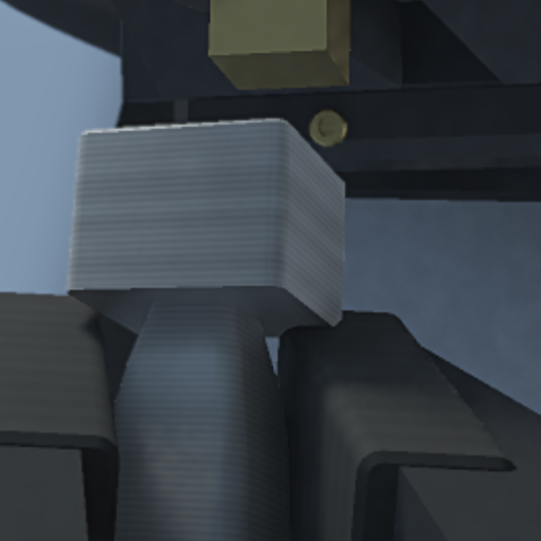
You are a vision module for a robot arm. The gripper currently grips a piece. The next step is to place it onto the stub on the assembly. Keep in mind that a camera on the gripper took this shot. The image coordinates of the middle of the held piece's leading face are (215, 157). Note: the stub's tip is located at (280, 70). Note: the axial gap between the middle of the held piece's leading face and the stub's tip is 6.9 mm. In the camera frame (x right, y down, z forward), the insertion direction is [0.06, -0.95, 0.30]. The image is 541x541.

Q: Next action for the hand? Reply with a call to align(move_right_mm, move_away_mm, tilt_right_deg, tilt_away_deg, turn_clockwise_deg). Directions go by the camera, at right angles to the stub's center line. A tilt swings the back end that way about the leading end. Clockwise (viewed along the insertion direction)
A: align(4.3, 1.6, 1, 3, 4)
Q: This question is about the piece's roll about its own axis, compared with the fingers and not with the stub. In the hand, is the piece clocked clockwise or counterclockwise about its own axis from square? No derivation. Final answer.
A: counterclockwise
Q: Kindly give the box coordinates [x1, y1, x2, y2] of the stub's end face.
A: [208, 49, 349, 90]
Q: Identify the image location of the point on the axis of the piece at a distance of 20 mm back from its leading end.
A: (200, 450)
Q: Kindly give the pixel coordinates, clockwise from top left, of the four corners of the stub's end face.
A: (208, 55), (326, 49), (349, 85), (238, 90)
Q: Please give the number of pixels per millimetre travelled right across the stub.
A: 14.2
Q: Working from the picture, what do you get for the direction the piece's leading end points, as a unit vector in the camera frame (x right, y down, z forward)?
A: [0.08, -0.93, 0.35]
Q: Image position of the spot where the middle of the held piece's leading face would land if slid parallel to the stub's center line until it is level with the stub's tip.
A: (218, 62)
